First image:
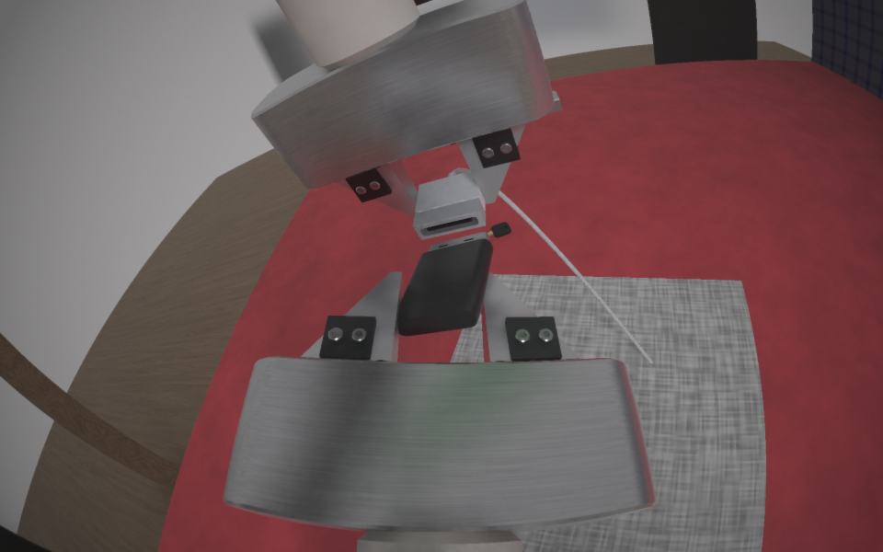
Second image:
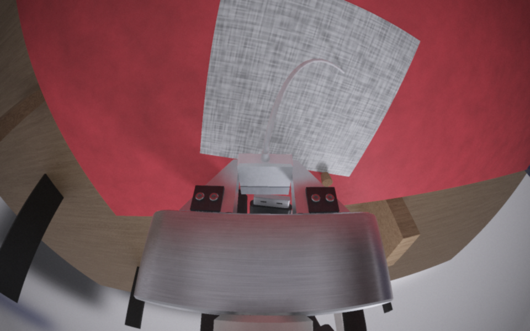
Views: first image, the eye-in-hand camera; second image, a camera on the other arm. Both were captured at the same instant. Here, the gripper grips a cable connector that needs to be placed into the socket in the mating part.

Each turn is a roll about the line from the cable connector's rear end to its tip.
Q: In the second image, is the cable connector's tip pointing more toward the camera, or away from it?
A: toward

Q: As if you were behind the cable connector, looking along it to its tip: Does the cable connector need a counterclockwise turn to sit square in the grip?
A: no
